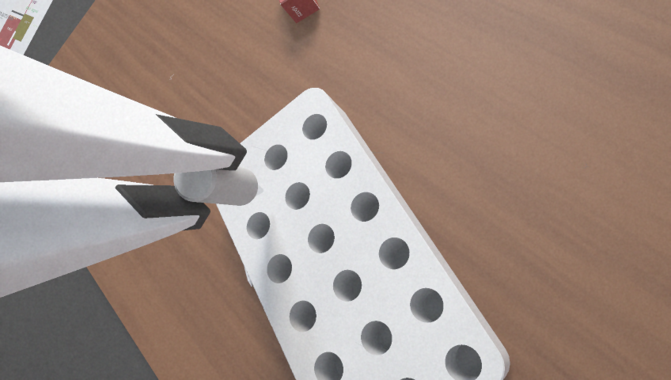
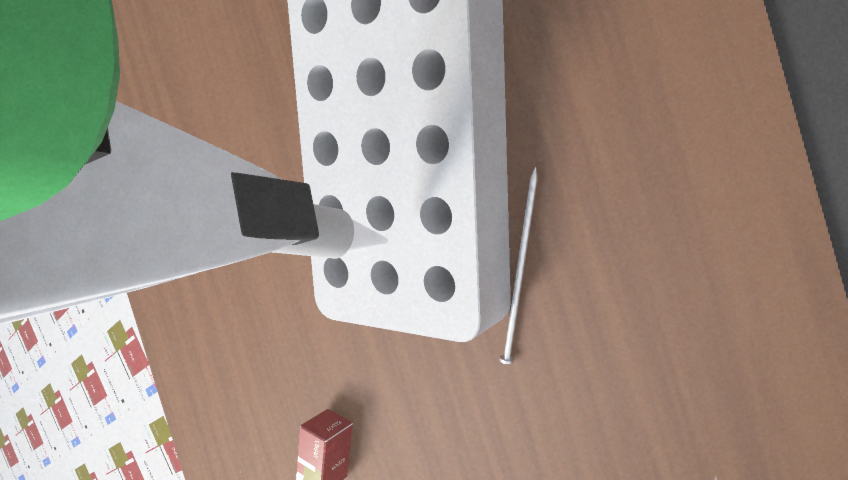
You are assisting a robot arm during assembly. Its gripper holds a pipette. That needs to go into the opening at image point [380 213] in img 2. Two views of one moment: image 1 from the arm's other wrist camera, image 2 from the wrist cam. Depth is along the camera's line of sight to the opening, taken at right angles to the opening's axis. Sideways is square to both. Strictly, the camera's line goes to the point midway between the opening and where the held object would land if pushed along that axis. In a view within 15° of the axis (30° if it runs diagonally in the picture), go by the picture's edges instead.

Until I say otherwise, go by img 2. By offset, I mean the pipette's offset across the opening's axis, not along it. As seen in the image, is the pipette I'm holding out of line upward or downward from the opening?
downward
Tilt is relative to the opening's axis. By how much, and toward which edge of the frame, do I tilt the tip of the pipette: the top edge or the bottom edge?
16° toward the top edge
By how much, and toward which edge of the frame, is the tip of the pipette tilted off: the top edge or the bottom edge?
16° toward the bottom edge
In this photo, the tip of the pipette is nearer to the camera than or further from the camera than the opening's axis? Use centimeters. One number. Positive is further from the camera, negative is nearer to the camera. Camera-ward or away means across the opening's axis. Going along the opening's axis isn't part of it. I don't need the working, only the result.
-0.8
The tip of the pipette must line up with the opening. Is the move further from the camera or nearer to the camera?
further
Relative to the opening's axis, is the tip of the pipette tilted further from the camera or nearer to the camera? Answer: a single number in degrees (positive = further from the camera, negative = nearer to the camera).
0
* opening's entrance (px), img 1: (297, 195)
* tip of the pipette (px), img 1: (260, 190)
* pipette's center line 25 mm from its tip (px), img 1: (236, 185)
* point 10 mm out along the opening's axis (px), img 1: (285, 190)
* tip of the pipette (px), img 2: (385, 240)
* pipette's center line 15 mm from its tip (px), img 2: (352, 236)
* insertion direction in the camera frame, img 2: [0.55, -0.19, 0.81]
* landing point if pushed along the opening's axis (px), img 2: (404, 235)
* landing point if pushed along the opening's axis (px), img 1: (273, 196)
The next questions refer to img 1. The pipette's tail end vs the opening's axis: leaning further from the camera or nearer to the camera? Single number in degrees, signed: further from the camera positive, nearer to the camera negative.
-16
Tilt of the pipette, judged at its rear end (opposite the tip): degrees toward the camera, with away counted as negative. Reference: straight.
16°
